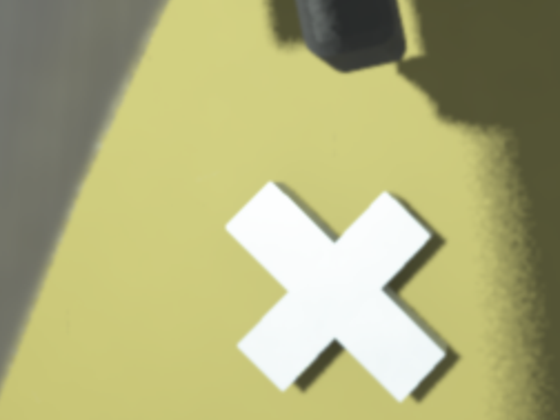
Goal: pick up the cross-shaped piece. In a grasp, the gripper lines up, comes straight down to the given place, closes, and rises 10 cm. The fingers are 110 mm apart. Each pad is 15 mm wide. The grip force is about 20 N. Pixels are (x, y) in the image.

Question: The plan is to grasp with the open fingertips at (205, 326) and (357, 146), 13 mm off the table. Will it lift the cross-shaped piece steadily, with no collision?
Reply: Yes
